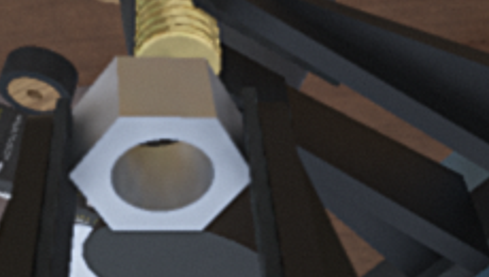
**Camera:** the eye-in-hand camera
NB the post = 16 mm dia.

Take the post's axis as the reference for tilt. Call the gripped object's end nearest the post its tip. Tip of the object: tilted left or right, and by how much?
Left by 3.8°

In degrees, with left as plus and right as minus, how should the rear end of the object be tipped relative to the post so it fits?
+3.8°

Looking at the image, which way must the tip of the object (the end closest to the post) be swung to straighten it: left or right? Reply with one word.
right

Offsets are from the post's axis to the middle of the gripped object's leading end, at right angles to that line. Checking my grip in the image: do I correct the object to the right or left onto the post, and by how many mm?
Right, 4 mm

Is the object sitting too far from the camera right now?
Yes

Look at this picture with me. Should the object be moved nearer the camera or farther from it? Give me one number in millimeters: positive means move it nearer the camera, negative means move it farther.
+2 mm

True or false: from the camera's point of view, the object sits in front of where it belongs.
False
